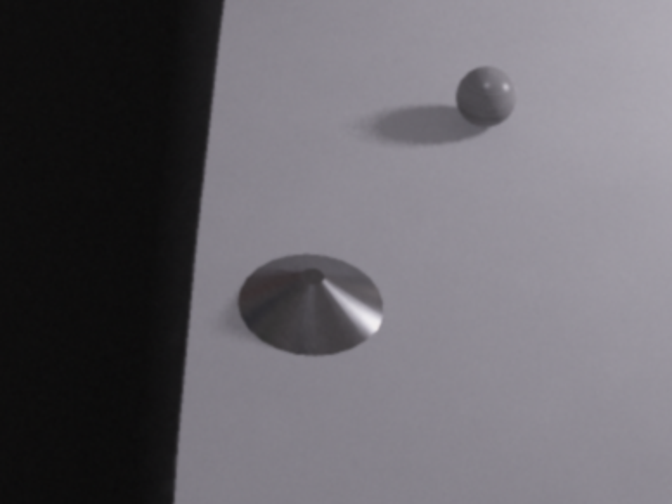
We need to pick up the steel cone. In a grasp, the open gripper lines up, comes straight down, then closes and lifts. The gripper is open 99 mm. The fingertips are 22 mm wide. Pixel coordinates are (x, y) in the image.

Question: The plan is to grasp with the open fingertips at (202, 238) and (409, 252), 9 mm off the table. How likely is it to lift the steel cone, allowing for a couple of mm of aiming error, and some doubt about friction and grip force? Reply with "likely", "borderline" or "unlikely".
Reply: unlikely
